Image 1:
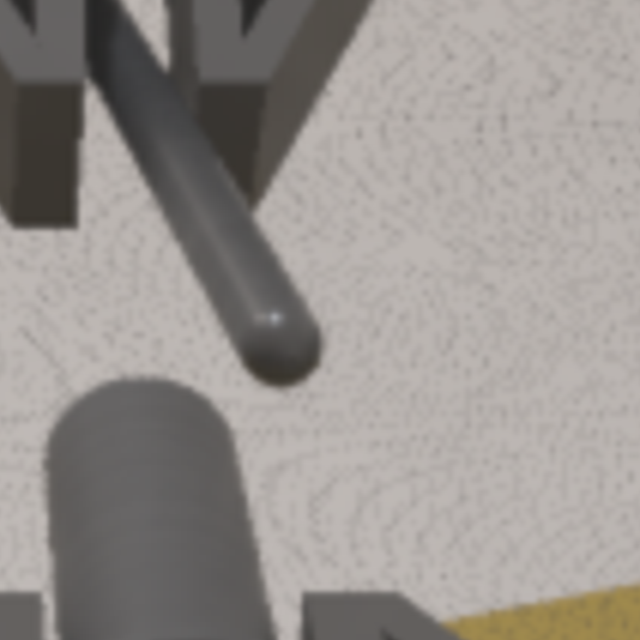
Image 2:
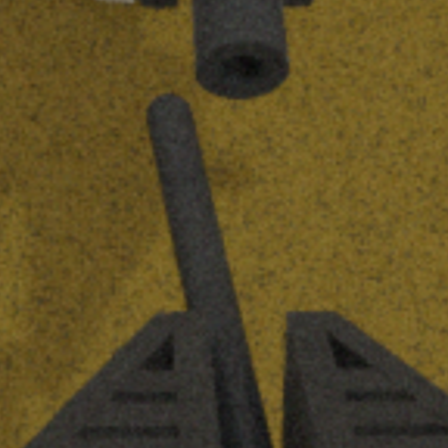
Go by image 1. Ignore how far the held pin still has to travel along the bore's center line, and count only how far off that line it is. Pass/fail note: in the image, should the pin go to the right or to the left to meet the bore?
To the left
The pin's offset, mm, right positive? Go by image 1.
9.4 mm
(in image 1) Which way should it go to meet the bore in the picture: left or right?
Left
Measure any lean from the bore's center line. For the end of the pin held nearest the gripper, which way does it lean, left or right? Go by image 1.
left
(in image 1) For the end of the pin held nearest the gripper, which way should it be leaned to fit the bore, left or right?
right
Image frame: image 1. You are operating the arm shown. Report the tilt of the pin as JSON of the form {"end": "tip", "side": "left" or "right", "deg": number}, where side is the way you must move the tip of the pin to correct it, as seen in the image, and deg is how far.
{"end": "tip", "side": "left", "deg": 8}
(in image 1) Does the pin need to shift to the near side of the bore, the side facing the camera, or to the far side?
far
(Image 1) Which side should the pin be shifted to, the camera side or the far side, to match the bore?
The far side, 1.0 mm.
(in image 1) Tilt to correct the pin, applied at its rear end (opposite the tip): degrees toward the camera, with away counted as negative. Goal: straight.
-3°
